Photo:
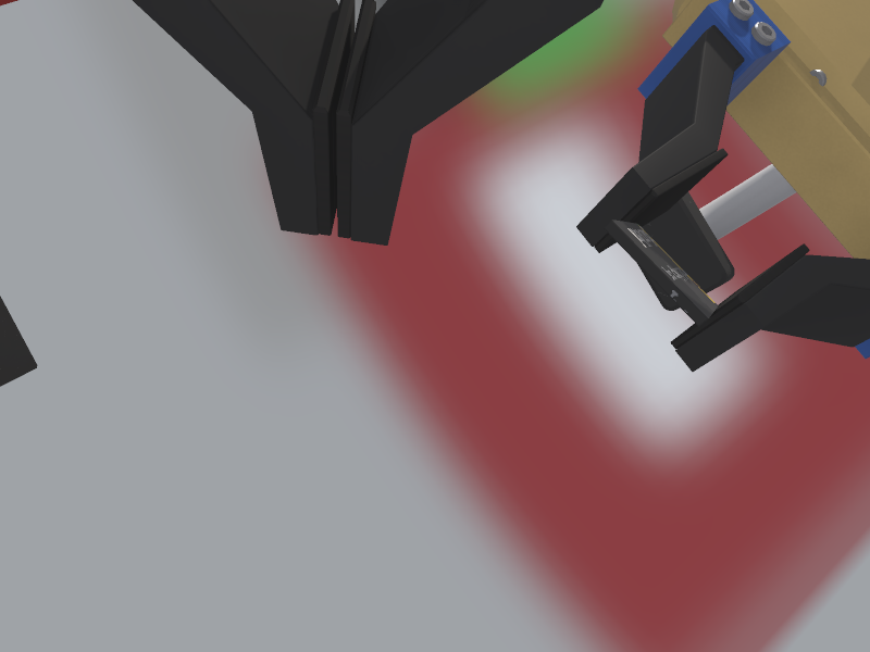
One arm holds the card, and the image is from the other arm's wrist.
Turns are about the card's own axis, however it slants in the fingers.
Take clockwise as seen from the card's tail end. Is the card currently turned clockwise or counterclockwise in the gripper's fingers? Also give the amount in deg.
5° clockwise
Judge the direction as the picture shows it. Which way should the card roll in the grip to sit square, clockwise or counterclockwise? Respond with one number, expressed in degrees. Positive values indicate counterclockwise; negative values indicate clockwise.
-5
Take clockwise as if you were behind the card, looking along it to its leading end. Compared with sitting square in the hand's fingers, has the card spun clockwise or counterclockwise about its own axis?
Clockwise
